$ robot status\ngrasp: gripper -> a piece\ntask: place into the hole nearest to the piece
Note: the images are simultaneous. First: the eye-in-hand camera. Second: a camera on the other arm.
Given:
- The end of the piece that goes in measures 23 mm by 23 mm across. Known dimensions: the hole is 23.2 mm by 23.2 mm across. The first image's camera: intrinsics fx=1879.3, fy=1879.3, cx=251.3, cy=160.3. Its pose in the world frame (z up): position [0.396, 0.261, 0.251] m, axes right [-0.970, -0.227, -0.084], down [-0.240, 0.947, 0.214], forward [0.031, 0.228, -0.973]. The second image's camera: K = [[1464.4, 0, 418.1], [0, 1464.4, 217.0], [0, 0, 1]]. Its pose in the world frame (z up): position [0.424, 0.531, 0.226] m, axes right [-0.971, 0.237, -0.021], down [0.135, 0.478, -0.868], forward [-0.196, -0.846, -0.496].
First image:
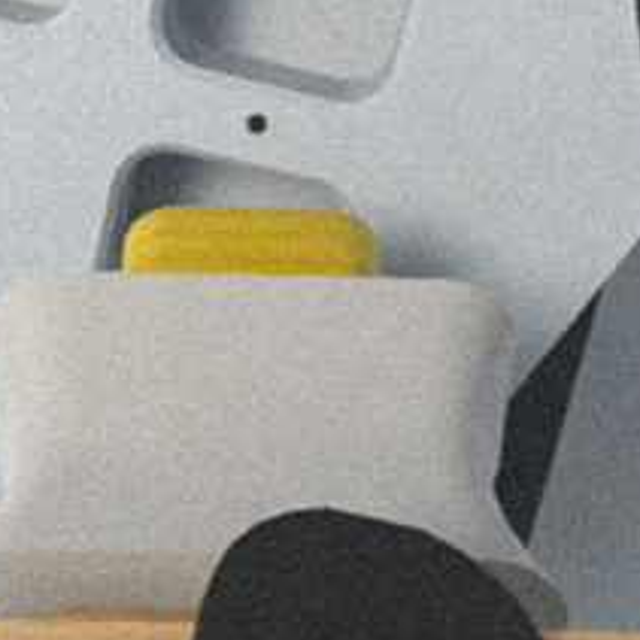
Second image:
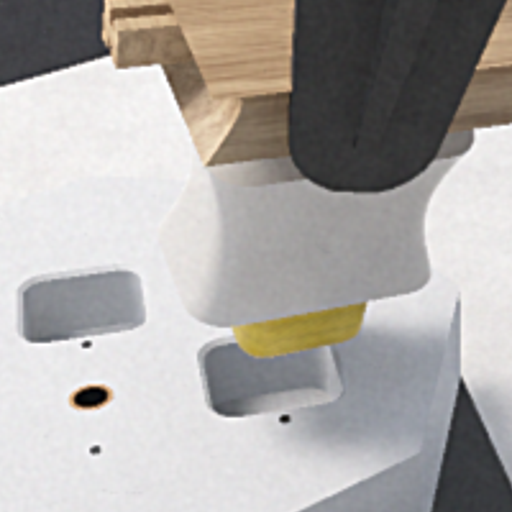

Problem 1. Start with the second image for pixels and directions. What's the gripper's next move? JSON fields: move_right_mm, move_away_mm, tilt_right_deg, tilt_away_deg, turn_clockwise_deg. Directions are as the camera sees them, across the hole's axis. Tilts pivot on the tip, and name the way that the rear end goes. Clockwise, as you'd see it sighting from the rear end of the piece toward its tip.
{"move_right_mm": -3.4, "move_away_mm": -2.6, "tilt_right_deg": -11, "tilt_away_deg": 18, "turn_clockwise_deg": 11}
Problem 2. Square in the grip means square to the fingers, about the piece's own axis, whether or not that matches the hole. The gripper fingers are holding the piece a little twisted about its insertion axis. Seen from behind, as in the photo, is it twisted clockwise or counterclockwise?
Counterclockwise
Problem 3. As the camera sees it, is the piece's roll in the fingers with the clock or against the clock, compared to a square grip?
against the clock
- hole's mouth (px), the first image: [219, 281]
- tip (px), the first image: [249, 305]
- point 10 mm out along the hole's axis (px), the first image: [208, 311]
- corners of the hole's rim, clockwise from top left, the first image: [130, 142], [360, 199], [305, 417], [81, 361]
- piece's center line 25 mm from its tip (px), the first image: [249, 489]
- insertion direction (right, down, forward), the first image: [0.08, -0.21, 0.97]
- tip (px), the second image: [284, 302]
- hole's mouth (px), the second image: [271, 369]
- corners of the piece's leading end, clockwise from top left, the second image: [207, 267], [320, 248], [363, 338], [245, 362]
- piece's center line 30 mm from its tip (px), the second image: [310, 184]
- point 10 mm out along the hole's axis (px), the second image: [267, 322]
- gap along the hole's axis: 0.0121 m
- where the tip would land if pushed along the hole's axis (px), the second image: [289, 359]
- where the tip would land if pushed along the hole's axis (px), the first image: [260, 269]
